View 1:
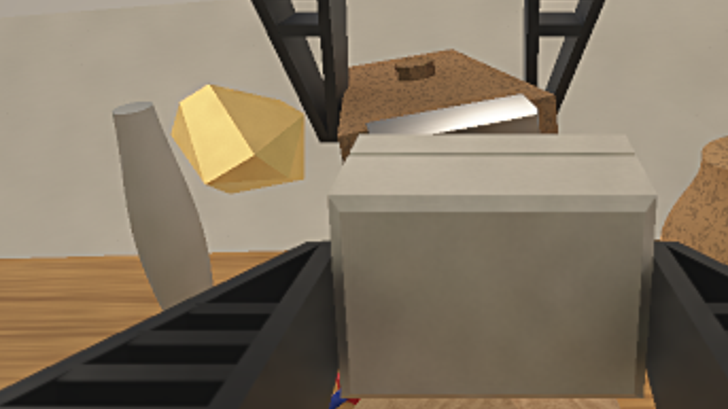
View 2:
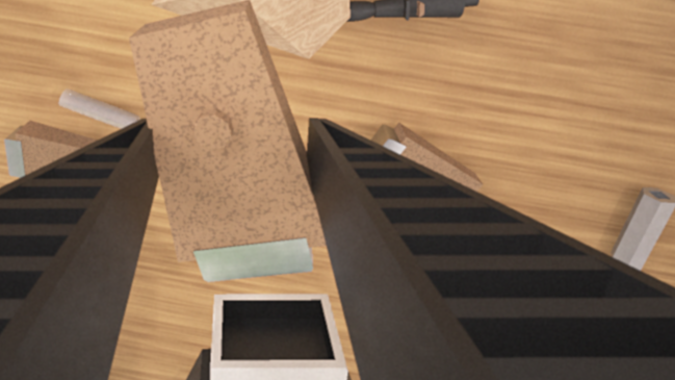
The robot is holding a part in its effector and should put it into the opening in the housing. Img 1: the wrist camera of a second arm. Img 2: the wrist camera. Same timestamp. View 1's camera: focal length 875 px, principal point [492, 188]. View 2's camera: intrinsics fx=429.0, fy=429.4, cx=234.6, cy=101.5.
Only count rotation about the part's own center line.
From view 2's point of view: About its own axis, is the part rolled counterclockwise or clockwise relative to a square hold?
clockwise
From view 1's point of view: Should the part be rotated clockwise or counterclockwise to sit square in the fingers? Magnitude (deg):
clockwise, 7°
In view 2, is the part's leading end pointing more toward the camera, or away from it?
away
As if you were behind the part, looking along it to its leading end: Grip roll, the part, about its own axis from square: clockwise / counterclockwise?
clockwise
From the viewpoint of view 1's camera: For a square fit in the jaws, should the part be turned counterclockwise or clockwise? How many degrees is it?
clockwise, 7°
